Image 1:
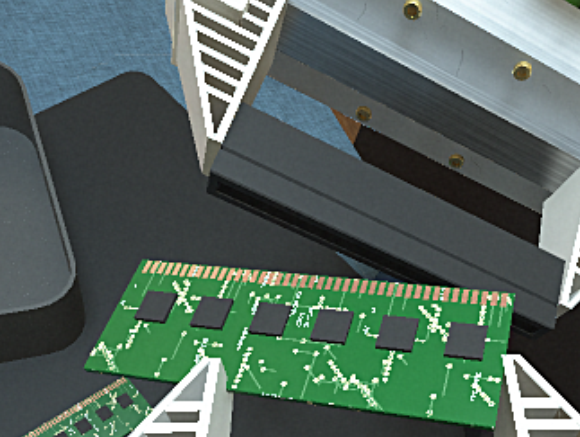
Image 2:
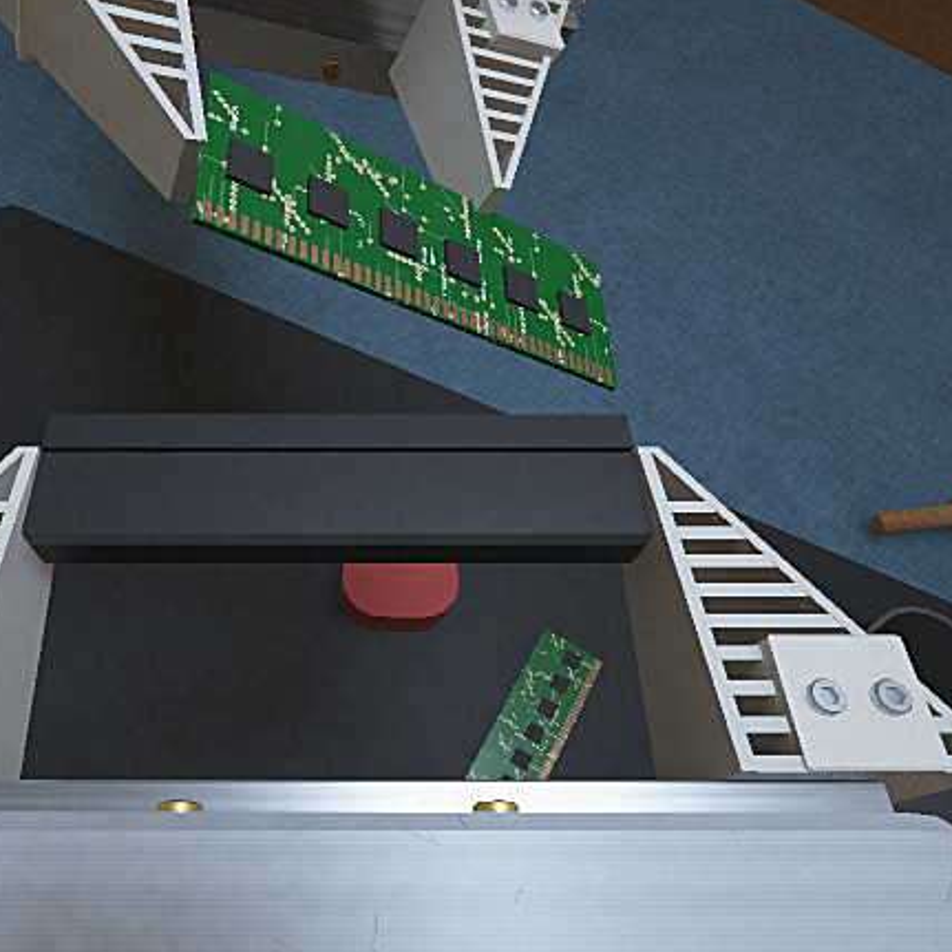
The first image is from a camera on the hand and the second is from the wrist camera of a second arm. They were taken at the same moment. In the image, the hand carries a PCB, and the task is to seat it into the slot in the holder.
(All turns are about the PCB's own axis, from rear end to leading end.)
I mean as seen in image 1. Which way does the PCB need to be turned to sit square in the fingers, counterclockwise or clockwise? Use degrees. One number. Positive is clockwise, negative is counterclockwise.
+7.3
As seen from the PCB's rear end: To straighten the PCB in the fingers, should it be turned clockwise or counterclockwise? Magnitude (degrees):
7.3 degrees clockwise
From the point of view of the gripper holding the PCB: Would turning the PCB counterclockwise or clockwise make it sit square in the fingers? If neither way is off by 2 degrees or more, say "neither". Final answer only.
clockwise
